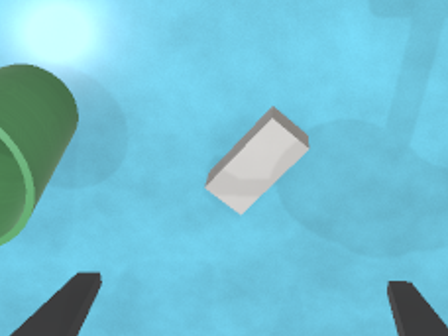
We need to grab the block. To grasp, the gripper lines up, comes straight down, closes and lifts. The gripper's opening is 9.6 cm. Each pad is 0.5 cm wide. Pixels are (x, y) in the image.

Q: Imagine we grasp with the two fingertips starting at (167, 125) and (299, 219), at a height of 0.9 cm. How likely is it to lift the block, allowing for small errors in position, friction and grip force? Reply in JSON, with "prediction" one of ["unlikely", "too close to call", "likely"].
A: {"prediction": "likely"}
